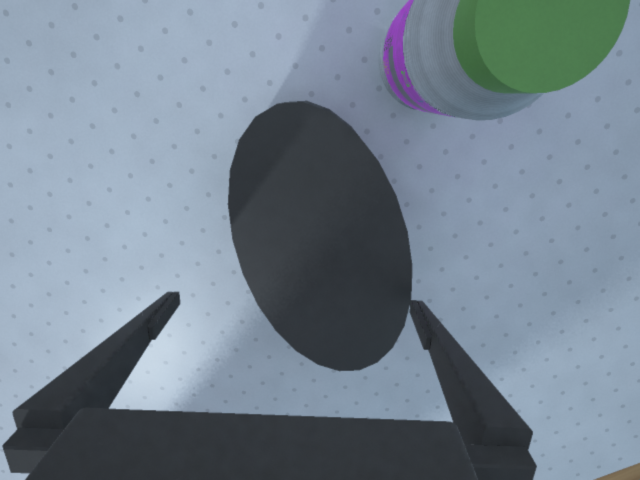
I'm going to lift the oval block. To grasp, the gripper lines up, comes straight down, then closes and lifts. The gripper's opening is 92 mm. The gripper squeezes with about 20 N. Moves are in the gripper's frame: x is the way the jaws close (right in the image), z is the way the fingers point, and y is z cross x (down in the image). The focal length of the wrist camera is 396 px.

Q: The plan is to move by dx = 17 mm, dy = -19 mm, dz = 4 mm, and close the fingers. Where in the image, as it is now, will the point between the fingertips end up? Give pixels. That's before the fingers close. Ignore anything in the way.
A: (338, 256)

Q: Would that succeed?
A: No
